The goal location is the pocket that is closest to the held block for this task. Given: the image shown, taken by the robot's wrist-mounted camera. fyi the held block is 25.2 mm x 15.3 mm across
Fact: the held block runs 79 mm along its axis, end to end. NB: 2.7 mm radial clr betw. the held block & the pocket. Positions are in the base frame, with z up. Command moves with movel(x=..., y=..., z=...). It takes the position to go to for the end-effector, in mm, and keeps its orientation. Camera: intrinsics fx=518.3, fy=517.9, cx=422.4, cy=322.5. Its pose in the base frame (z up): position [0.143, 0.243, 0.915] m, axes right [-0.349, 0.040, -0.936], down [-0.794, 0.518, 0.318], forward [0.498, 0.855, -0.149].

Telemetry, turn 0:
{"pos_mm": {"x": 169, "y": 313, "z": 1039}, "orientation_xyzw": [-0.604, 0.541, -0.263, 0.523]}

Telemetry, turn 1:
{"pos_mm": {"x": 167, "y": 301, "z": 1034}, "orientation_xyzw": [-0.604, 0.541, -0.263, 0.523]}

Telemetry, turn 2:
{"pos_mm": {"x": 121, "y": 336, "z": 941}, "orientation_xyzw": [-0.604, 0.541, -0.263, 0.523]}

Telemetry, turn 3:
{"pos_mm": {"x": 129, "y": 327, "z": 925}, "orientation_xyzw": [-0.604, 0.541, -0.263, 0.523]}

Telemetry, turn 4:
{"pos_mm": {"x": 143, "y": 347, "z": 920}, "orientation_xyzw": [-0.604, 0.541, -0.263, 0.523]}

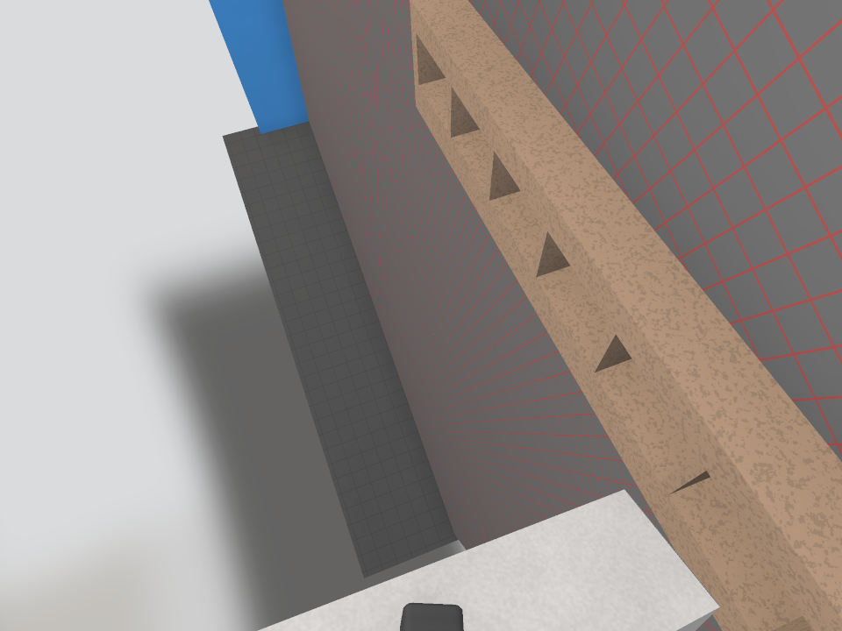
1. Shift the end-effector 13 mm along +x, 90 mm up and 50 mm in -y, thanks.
movel(x=156, y=297, z=1010)
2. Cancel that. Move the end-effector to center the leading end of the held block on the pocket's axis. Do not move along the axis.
movel(x=139, y=347, z=920)
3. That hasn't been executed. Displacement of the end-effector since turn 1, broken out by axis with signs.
{"x": -24, "y": 46, "z": -114}
